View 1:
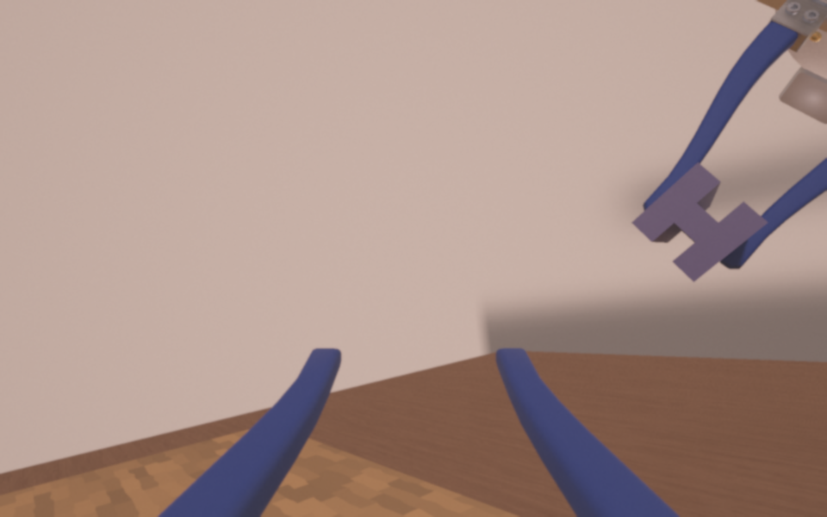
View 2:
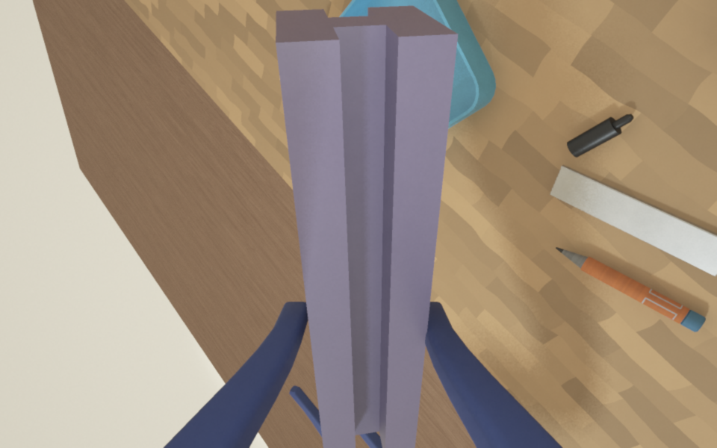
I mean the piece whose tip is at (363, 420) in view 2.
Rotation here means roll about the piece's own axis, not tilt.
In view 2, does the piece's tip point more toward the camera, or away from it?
Away

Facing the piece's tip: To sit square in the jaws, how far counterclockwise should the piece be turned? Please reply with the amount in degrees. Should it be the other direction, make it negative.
9.1
